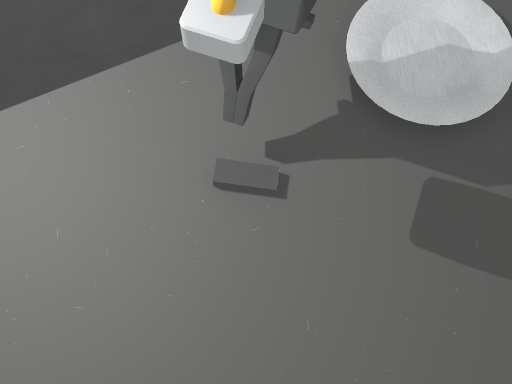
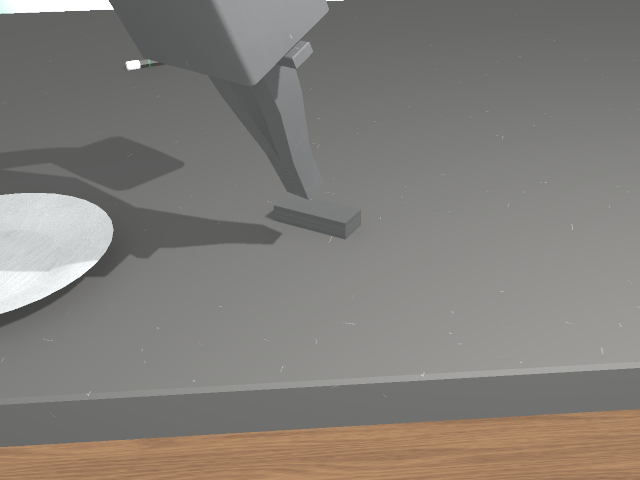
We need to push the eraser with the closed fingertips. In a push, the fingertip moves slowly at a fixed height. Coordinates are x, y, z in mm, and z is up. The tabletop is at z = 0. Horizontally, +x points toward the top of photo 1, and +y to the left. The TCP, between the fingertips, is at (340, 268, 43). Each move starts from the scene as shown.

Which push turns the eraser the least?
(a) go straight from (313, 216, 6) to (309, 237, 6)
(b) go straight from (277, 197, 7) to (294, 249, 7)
(a)
